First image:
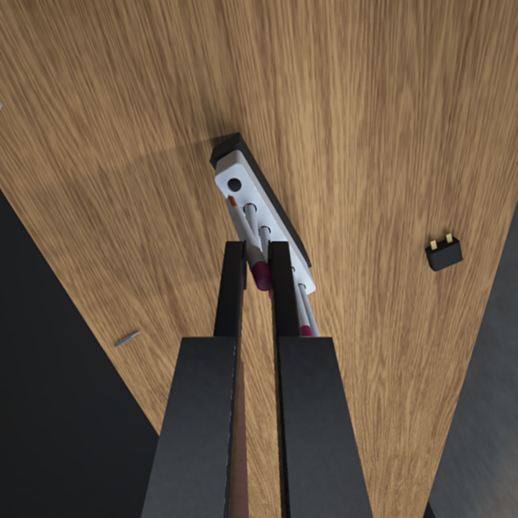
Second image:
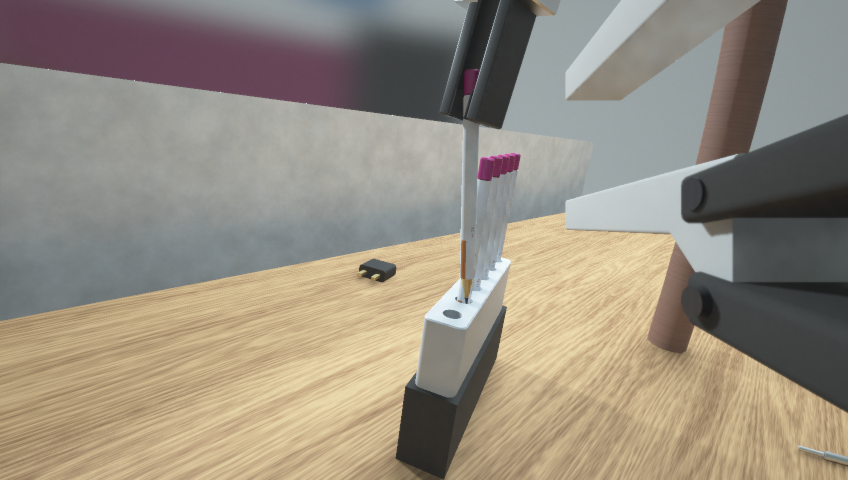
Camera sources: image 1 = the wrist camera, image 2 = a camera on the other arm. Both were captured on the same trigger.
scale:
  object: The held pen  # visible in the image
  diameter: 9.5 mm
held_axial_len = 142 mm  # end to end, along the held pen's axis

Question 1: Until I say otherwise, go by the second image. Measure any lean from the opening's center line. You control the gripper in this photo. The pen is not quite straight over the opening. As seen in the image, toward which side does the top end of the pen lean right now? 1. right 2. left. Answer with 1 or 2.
2
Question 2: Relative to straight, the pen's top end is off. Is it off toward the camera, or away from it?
away
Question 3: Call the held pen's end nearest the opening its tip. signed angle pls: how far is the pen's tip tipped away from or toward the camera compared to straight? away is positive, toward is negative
-4°
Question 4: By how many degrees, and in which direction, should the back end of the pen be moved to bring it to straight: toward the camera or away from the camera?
4°, toward the camera
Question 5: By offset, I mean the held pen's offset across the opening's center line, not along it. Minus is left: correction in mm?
-8 mm
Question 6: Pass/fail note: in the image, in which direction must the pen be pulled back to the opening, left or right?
Left
